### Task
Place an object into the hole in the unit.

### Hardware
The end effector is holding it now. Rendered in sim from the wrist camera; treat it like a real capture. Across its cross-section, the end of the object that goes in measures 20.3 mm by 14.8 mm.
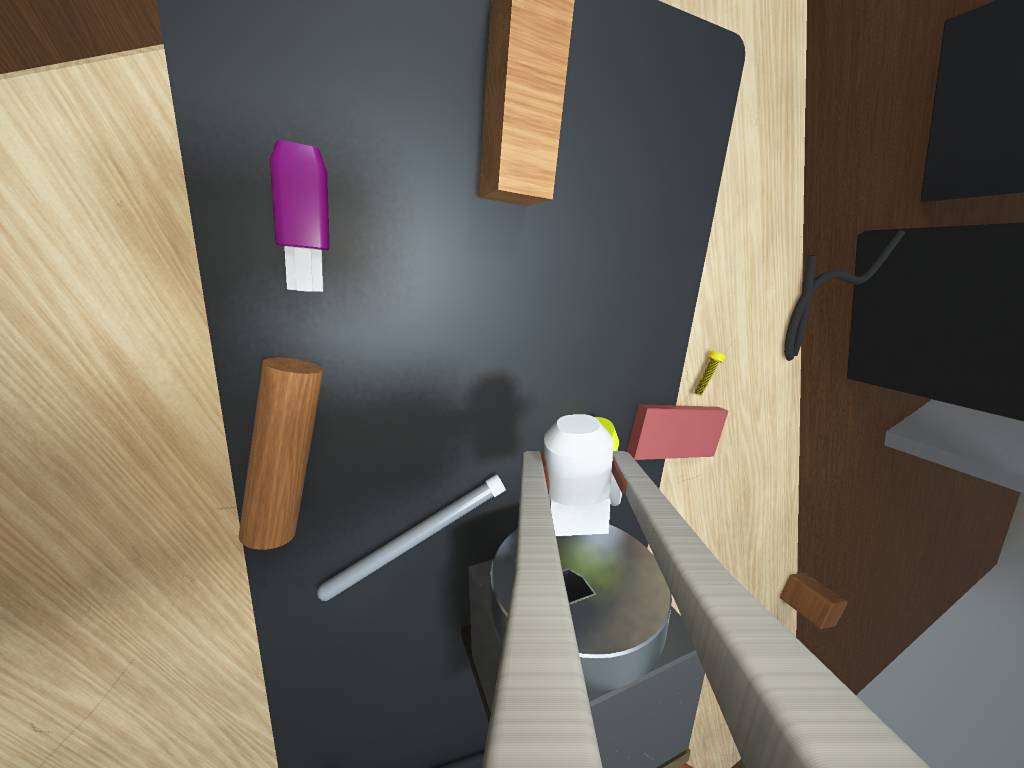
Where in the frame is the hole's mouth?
(562,587)
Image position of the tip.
(576,520)
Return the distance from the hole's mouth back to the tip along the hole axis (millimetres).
37
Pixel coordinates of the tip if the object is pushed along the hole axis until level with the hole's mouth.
(571,595)
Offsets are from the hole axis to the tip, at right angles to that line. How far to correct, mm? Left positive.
4 mm
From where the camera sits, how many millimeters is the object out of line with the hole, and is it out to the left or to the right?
4 mm, to the right
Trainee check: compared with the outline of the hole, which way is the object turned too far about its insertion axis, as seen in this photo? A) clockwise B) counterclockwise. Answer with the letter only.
A
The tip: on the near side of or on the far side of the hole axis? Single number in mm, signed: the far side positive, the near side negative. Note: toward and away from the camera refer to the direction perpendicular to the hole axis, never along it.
-3
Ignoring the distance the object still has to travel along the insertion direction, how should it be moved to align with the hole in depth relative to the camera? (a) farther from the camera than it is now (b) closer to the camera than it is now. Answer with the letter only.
a
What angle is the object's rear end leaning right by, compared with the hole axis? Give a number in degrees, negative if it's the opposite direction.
-2
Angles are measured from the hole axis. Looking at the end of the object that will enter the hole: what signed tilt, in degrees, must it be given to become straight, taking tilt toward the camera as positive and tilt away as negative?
7°
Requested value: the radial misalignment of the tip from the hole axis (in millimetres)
5
